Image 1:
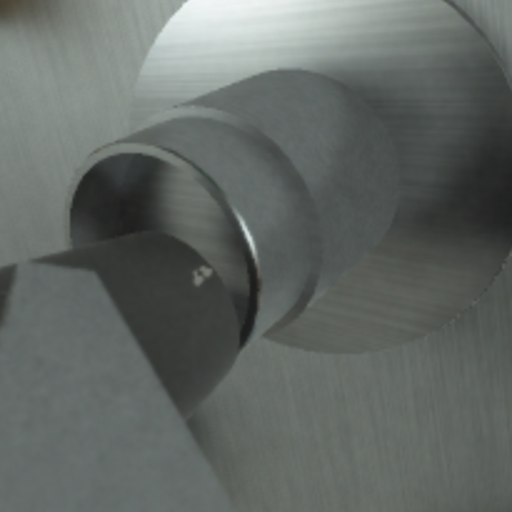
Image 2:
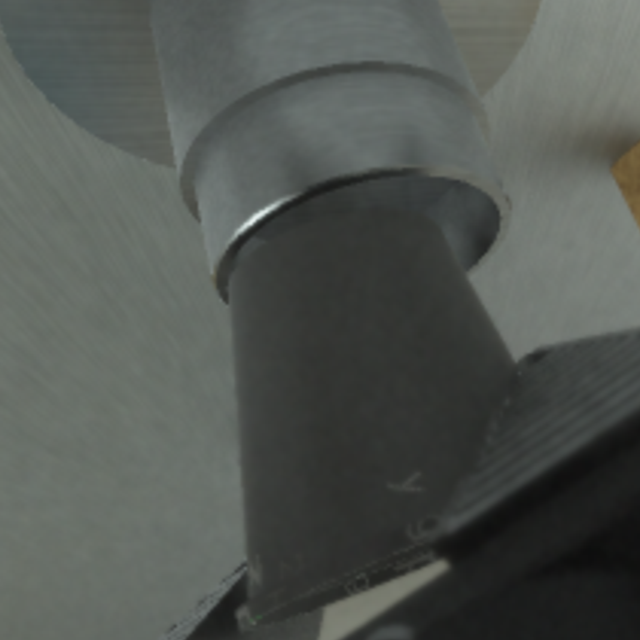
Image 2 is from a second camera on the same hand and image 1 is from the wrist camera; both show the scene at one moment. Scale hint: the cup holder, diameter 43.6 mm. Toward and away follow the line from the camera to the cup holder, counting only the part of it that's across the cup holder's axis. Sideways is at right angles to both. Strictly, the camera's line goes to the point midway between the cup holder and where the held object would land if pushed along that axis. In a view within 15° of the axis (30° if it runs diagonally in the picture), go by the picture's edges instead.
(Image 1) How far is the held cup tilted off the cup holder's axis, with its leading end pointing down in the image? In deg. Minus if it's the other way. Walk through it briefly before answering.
Leading end at (166, 310)
10 mm back along its center line: (130, 332)
If it were straight, that would be at (131, 335)
The difference has a component of 3.2 px up in the image
At about 5.74 px/mm, that's 3.2 / 5.74 = 0.6 mm
Its rear end leans asin(0.6 / 10) = 3° that way, so its leading end points down in the image
Answer: 3
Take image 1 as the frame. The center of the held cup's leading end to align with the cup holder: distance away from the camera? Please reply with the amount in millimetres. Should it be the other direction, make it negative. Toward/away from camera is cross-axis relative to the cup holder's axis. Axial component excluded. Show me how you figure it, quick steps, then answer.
Image 1: leading end at (166, 310), cup holder at (148, 261)
Image 2: leading end at (341, 267), cup holder at (373, 258)
Let g be the gap along the axis, d the offset away from image 1's camera, and s the offset downward in image 1
s ≈ 9.6 mm
In image 1 it looks 1.9 mm out along the axis: 0.73 g + 0.68 d - 0.04 s = 1.9
In image 2 it looks 0.0 mm out along the axis: 0.88 g - 0.17 d - 0.45 s = 0.0
Solving: g = 4.6 mm, d = -1.6 mm
Answer: 1.6
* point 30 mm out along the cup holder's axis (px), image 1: (34, 331)
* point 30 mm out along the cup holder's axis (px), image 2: (426, 432)
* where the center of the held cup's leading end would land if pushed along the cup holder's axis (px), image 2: (334, 241)
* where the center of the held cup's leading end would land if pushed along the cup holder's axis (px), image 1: (181, 300)
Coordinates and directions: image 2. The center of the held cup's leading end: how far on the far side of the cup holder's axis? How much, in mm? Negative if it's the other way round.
-8.3
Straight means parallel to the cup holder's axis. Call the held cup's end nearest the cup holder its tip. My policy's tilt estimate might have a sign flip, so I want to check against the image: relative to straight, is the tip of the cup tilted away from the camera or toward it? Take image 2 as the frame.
The tip is tilted toward the camera.
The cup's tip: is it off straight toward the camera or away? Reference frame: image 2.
Toward, by 3°.
